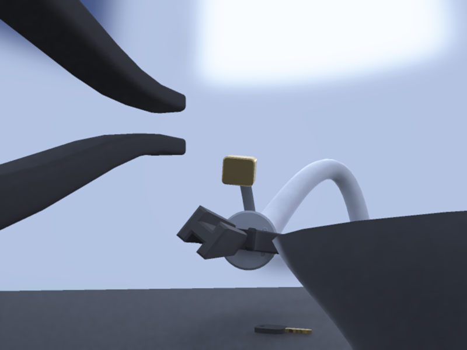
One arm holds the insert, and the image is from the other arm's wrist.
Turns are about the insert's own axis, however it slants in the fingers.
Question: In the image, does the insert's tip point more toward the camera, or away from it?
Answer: toward
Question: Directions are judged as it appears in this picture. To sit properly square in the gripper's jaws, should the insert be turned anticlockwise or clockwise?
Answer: anticlockwise
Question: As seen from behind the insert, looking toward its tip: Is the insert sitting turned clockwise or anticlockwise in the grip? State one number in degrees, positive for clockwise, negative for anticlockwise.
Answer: -31
